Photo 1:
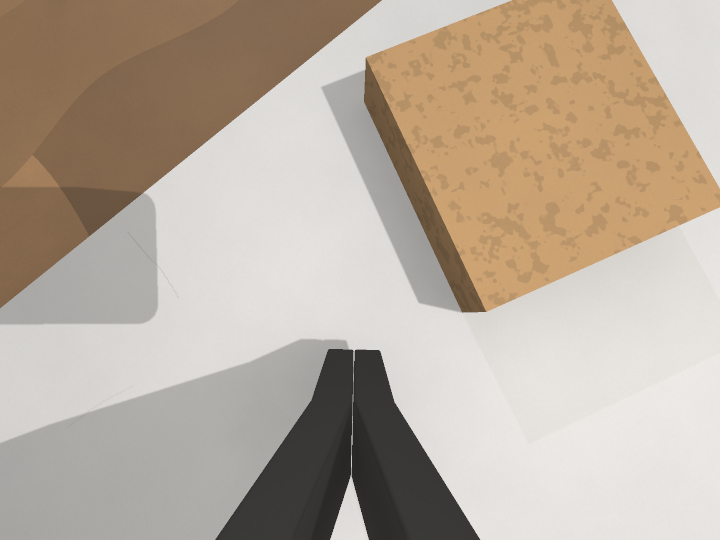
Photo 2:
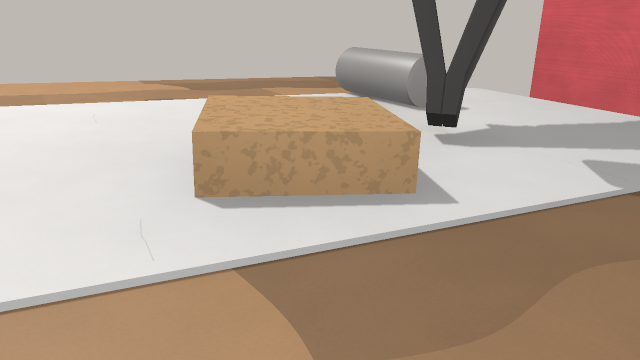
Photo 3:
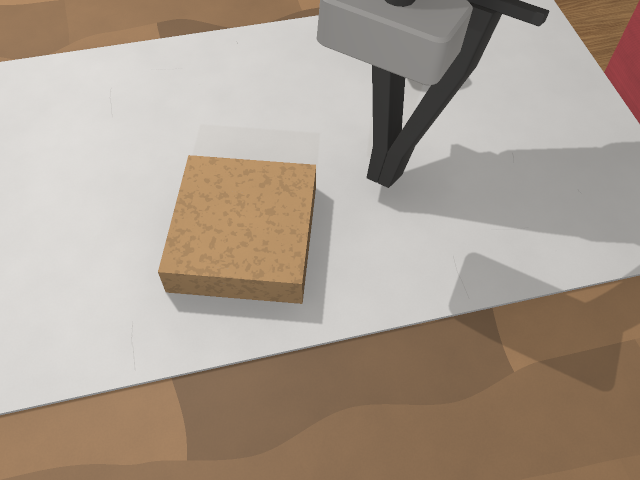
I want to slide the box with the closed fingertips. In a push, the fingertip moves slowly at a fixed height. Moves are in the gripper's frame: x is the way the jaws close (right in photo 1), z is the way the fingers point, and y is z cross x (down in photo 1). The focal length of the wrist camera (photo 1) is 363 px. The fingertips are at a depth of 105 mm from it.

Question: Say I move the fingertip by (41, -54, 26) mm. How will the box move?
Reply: It slides along with almost no turn.

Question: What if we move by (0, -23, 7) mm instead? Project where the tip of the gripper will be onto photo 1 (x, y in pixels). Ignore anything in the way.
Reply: (355, 300)
